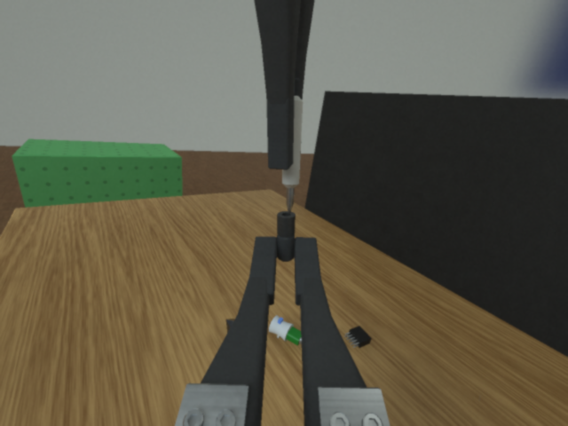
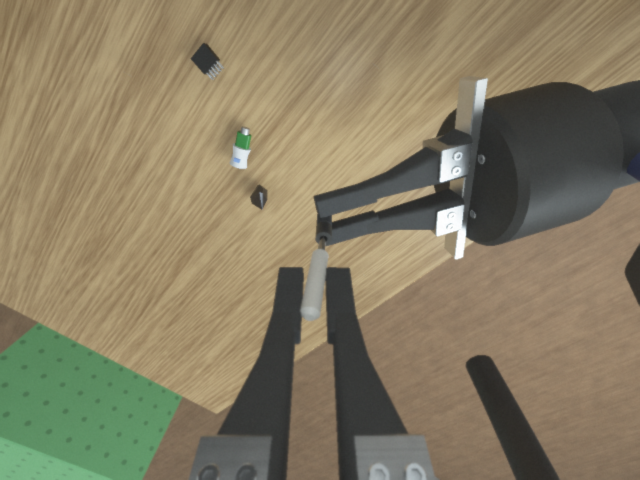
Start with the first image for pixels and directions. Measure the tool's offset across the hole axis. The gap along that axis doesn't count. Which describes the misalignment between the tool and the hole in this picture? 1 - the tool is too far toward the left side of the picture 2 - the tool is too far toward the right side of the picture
2

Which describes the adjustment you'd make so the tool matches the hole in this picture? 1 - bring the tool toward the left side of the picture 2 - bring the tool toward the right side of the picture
1

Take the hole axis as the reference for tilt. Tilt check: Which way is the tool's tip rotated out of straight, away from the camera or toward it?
The tip is rotated 4° toward the camera.

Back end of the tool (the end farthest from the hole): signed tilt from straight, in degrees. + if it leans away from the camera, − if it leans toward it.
4°

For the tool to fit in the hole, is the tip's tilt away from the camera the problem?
No
